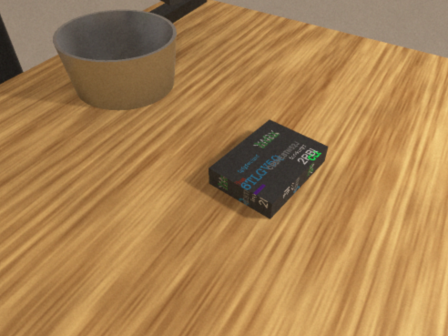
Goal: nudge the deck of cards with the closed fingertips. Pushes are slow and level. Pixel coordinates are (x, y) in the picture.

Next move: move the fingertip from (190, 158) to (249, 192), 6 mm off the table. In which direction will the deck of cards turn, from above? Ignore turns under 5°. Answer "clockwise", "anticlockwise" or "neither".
anticlockwise
